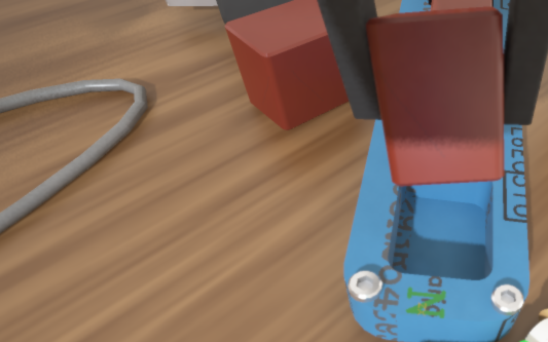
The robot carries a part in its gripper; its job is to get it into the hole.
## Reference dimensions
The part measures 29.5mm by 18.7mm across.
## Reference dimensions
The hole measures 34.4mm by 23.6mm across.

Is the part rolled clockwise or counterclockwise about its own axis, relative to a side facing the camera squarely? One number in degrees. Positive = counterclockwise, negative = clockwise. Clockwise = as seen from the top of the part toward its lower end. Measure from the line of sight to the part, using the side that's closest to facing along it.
-4
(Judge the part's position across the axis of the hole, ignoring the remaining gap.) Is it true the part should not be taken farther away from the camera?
No
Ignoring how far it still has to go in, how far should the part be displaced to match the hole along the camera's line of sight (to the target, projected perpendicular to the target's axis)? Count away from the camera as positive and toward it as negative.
+4.5 mm
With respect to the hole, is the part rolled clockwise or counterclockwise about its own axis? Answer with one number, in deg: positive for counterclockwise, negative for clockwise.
0
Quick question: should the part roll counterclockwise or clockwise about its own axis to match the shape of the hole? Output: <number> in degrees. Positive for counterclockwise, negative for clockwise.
0
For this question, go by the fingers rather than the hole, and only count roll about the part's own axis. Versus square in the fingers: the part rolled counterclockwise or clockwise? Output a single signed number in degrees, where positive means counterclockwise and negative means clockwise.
0
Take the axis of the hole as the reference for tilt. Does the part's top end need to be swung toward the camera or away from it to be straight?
The top end needs to be swung toward the camera.
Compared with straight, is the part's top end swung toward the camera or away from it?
The top end is swung away from the camera.
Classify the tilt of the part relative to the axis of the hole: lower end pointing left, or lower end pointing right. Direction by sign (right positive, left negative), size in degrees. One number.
12
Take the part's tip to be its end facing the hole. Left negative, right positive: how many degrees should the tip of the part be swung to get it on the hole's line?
-12°
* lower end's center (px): [451, 157]
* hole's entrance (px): [444, 217]
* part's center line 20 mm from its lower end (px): [441, 34]
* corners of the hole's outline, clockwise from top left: [402, 162], [493, 173], [492, 282], [385, 271]
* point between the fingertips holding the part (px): [444, 102]
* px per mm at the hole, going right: 4.2
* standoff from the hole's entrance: 21.9 mm
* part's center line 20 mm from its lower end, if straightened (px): [464, 51]
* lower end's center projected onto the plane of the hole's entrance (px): [442, 232]
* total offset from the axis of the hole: 4.5 mm
